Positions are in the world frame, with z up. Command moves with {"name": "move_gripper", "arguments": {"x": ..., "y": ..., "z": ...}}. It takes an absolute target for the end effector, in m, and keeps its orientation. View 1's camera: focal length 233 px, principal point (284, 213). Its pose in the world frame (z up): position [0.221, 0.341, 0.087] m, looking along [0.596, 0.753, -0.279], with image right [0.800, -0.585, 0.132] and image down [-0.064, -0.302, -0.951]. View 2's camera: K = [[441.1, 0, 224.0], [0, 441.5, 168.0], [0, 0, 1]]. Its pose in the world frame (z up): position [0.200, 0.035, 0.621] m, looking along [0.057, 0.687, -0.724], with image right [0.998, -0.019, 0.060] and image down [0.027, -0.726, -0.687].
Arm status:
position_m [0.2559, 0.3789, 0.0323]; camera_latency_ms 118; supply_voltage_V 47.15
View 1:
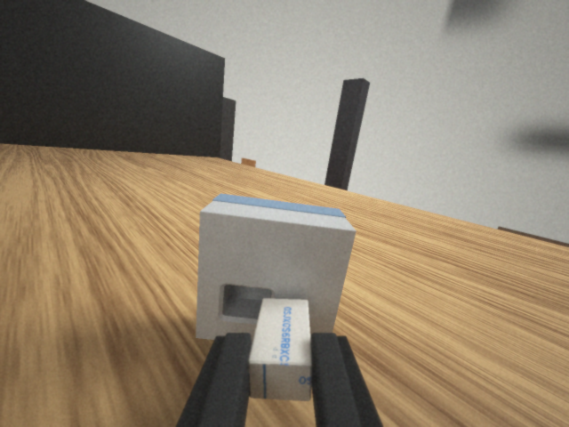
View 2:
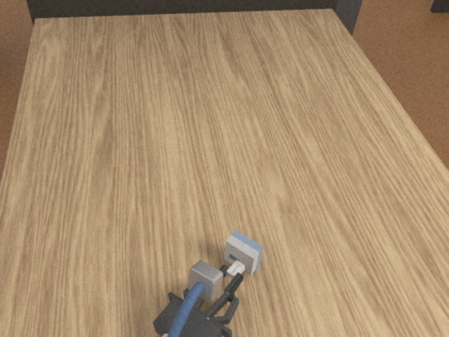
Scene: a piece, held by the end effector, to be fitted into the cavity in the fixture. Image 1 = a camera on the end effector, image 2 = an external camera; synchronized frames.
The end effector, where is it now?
[0.2559, 0.3789, 0.0323]
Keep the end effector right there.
{"name": "move_gripper", "arguments": {"x": 0.2559, "y": 0.3789, "z": 0.0323}}
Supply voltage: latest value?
47.15 V
